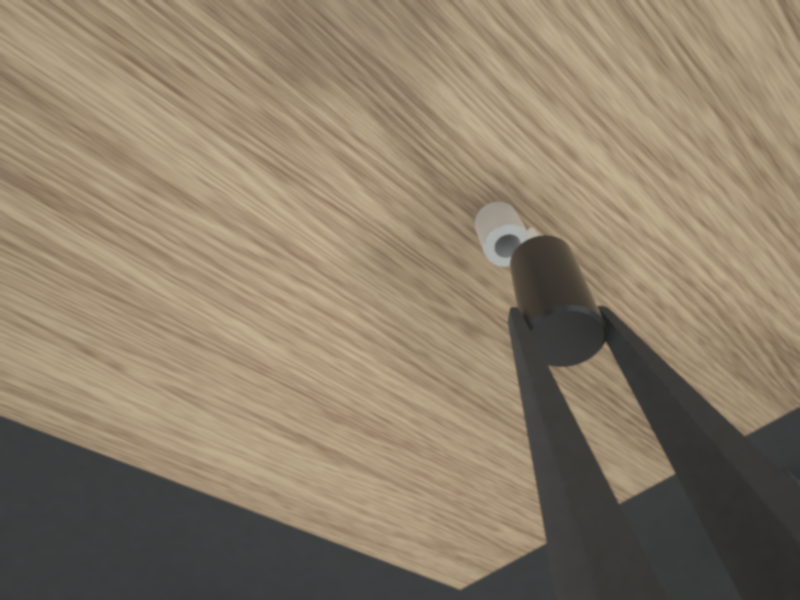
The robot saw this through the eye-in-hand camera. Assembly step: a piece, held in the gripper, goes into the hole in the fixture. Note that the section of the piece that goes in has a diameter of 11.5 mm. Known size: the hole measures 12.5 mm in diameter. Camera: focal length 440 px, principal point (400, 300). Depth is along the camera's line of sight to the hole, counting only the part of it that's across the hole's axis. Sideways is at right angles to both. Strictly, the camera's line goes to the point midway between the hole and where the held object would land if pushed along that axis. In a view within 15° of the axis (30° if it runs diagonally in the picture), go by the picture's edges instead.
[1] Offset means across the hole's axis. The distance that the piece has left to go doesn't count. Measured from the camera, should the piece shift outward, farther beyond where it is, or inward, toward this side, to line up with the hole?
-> Outward
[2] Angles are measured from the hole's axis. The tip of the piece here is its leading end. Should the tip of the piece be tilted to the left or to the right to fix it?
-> The tip should be tilted to the left.
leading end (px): (531, 230)
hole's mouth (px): (507, 246)
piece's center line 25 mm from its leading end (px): (541, 262)
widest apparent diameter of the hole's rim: 27 px
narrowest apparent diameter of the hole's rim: 23 px
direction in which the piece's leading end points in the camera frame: [0.11, -0.56, 0.82]
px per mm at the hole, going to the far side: 1.8
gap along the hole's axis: 31.6 mm
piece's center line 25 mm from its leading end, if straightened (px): (550, 262)
